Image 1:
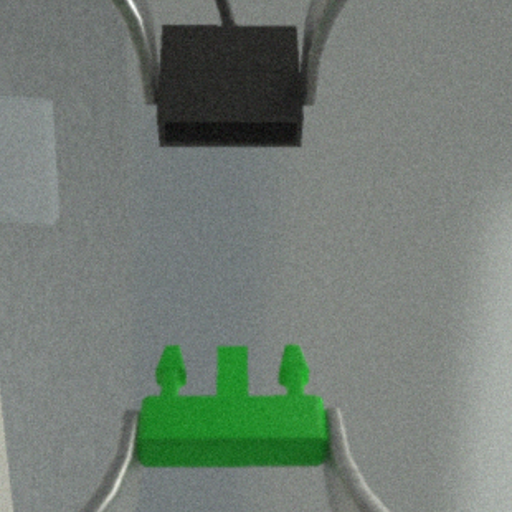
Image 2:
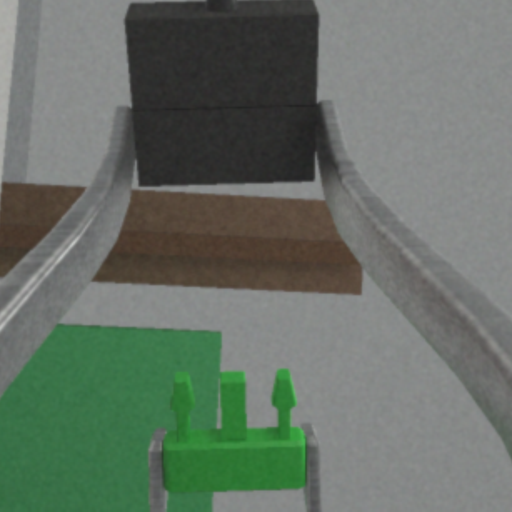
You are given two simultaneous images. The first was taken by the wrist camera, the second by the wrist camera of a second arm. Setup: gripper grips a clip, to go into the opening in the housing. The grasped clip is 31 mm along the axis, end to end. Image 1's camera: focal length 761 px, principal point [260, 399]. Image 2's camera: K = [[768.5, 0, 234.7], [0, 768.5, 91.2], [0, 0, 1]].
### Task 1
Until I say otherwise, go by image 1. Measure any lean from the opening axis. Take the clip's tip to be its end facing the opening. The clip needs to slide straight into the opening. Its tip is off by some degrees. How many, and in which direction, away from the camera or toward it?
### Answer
16.5 degrees, away from the camera.
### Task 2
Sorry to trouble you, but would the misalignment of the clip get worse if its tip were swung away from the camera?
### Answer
Yes
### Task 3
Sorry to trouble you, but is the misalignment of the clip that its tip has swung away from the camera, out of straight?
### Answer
Yes
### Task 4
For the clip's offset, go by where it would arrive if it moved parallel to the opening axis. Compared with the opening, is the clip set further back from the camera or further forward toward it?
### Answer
Further back
